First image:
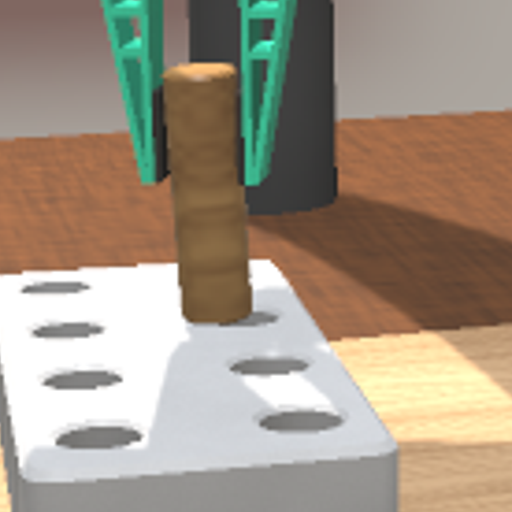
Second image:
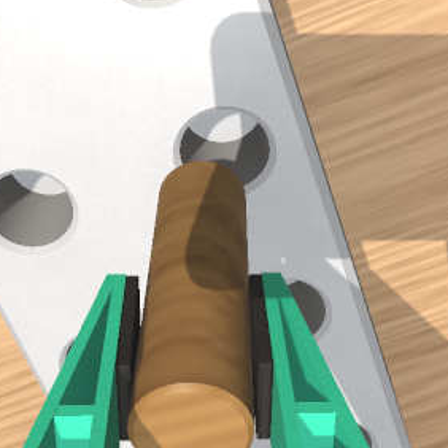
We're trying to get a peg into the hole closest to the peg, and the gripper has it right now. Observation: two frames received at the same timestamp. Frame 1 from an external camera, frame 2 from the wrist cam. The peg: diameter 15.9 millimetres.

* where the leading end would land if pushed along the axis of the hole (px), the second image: (202,190)
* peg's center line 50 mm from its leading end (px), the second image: (192,403)
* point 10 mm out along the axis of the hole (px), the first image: (240,272)
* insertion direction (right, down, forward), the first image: [0.01, 0.96, 0.26]
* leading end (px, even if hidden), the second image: (202,196)
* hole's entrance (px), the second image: (224,153)

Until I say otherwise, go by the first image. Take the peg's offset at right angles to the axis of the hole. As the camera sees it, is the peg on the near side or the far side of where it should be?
the near side

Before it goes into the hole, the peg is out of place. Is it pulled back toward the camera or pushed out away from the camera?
Pulled back
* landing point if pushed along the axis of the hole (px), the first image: (217,324)
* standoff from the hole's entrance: 2.0 mm
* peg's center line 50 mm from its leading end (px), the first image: (200,93)
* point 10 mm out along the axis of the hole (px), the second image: (226,180)

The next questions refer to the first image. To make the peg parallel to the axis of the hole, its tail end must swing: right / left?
right

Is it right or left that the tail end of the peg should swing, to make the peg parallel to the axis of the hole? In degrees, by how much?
right, 2 deg
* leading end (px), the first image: (217,315)
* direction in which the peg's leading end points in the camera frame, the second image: [0.02, -0.45, 0.89]

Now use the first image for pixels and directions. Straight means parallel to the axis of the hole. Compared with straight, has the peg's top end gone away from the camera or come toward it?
Toward

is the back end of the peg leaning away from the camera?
no
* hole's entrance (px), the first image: (242,315)
